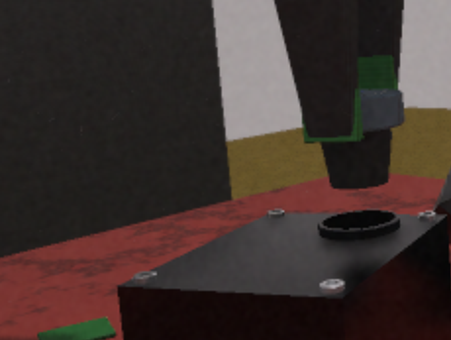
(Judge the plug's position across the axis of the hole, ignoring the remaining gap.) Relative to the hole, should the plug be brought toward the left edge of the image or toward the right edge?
It should be brought toward the left edge.

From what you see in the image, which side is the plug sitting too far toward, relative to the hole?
The right

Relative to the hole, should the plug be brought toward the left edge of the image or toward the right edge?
It should be brought toward the left edge.
